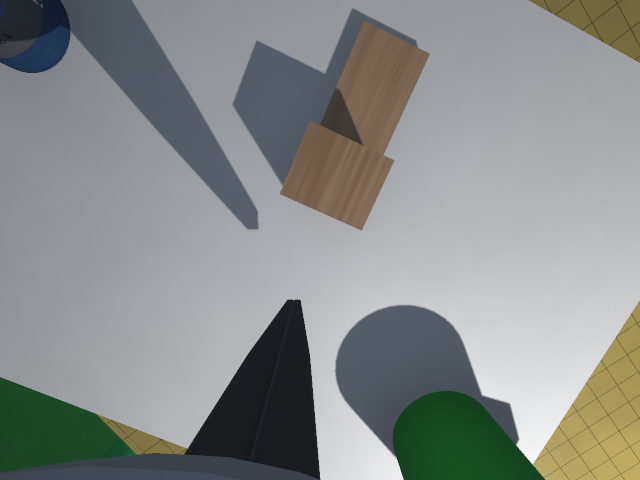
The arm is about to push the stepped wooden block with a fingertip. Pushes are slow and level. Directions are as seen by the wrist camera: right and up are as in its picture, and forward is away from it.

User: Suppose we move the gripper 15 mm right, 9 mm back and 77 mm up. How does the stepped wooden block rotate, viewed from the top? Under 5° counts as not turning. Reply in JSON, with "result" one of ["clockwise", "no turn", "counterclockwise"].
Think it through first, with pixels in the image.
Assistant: The push goes from [294, 308] to [322, 163].
In the image, it goes mostly up.
The center of mass is at [344, 157]. Projected to the push's height, it's at [350, 146].
The push's line passes left of the center of mass.
Pushing up, left of the center of mass, turns it clockwise.
Answer: {"result": "clockwise"}
